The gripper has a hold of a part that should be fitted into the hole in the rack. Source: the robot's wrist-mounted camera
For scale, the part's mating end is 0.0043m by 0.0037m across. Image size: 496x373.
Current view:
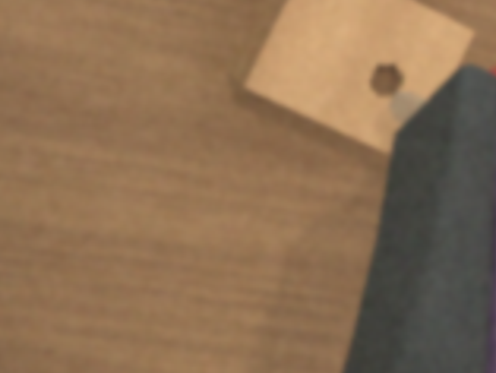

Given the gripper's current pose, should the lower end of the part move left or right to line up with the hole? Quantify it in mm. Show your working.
Tip at (403, 105), hole at (386, 80)
Gap along the axis ≈ 10.3 mm
Pushed straight in, it lands at (381, 90)
Its miss has a component of 5.6 px left
Scale that way ≈ 7.08 px/mm
Offset = 5.6 / 7.08 = 0.8 mm
So: Right, 0.8 mm
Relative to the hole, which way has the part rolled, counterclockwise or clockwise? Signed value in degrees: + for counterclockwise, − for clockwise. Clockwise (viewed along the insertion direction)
-5
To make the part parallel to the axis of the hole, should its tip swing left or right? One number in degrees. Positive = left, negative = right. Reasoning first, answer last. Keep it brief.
Tip at (403, 105)
10 mm back along its center line: (425, 116)
If it were straight, that would be at (426, 122)
The difference has a component of 0.5 px left
At about 7.65 px/mm, that's 0.5 / 7.65 = 0.1 mm
Its back end leans asin(0.1 / 10) = 1° that way, so its tip points right
So: 1
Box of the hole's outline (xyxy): [369, 64, 403, 97]
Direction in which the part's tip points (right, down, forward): [-0.39, -0.16, 0.91]
